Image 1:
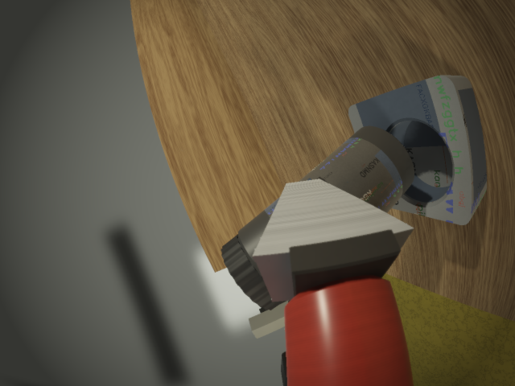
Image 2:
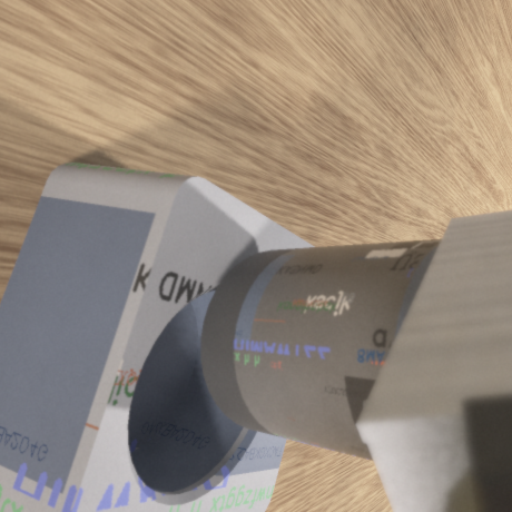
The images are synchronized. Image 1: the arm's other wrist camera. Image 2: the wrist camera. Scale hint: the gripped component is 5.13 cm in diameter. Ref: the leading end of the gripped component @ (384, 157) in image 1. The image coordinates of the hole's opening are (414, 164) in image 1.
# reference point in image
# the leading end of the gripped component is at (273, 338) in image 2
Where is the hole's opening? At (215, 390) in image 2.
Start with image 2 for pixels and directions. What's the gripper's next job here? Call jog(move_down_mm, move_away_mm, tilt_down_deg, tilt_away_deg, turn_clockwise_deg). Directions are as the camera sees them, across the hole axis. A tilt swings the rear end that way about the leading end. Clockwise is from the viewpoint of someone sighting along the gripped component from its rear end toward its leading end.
jog(18.1, -6.7, 5, 18, 0)
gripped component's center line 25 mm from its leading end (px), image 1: (362, 180)
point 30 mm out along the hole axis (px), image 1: (388, 181)
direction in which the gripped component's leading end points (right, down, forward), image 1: [0.77, -0.63, 0.01]
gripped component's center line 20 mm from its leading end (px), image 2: (322, 342)
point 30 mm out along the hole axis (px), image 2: (307, 418)
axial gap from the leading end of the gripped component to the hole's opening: 9 mm
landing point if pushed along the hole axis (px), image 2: (248, 332)
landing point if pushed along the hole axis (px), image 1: (392, 153)
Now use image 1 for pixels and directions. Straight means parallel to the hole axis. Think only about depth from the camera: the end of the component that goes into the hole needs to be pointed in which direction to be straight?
Away from the camera
